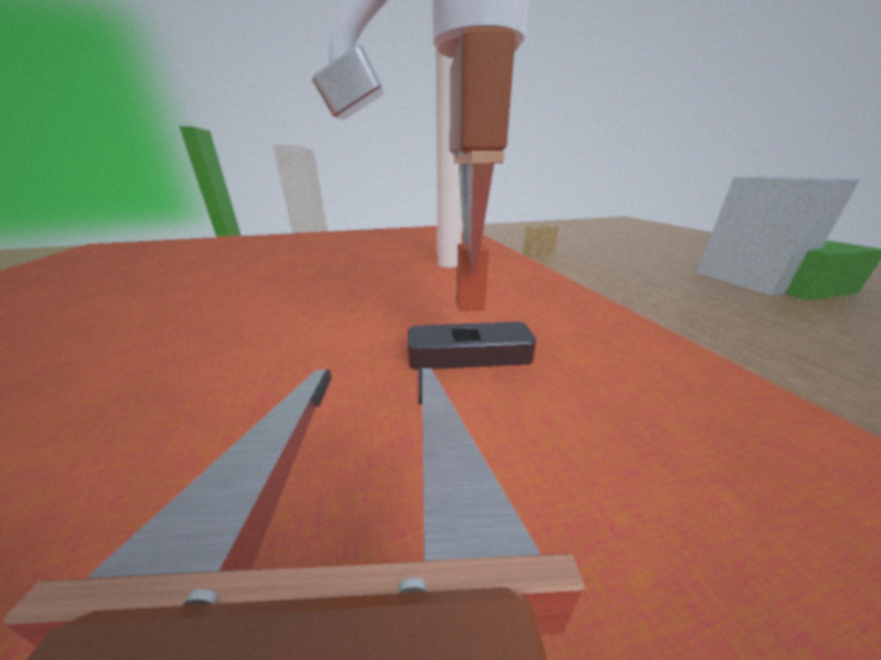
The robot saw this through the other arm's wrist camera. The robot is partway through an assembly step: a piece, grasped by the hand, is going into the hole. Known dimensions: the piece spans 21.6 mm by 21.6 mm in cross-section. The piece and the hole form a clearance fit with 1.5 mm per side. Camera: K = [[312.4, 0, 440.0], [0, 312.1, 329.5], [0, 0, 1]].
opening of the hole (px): (466, 334)
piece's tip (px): (469, 306)
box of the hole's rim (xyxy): [451, 327, 482, 341]
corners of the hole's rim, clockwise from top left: (451, 328), (477, 327), (482, 340), (454, 341)
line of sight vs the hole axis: 61.3°
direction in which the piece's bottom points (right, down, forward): [0.00, 0.88, 0.47]
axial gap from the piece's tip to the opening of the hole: 29 mm
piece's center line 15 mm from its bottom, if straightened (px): (470, 289)
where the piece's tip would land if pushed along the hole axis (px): (468, 336)

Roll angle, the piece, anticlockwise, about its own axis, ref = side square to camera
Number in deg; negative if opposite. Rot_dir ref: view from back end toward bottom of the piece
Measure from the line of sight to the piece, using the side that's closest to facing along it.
+10.0

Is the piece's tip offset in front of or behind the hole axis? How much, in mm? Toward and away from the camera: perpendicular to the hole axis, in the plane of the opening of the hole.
Unclear from this view: somewhere between 7 mm in front and 4 mm behind. I'd look again from closer, or from another side.
